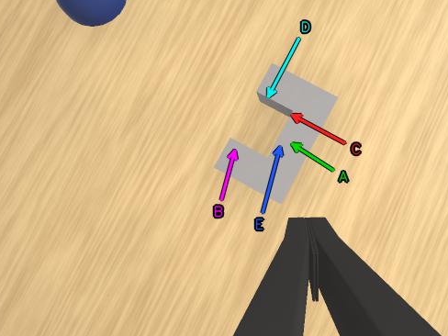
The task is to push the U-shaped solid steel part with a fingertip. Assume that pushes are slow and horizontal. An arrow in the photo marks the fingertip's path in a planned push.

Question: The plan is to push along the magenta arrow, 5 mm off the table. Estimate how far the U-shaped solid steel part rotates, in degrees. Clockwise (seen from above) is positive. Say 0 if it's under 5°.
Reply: 18
